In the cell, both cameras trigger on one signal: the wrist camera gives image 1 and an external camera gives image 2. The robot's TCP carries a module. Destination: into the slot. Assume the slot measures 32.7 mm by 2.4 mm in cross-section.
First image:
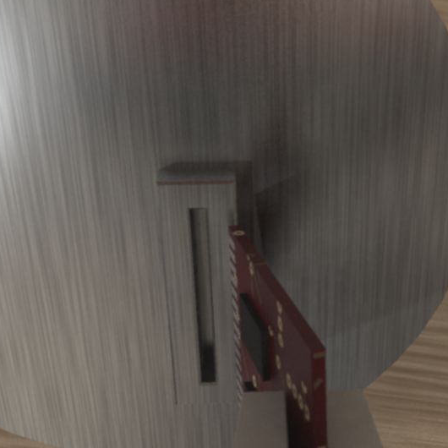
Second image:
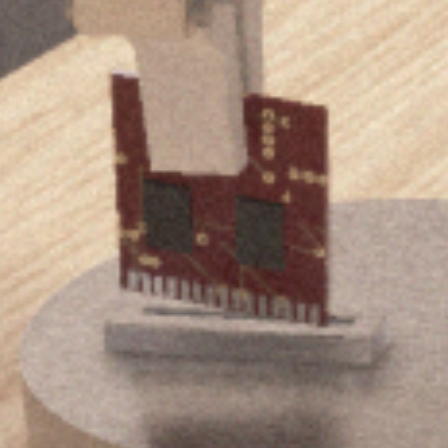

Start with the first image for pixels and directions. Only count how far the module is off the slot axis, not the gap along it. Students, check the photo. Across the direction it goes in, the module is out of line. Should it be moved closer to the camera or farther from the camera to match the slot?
Closer

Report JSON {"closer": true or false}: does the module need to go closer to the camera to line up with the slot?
{"closer": true}

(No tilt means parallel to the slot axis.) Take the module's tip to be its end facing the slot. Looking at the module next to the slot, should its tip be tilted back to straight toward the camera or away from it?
Its tip should be tilted back toward the camera.

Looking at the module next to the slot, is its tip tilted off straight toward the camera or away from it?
Its tip is tilted off away from the camera.

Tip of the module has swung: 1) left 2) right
1

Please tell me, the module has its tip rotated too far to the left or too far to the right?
Too far to the left.

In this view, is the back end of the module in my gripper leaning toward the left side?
No

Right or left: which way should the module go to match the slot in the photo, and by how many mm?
Left, 5.7 mm

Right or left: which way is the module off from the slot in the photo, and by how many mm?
Right, 5.7 mm

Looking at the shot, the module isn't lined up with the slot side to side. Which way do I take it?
Left
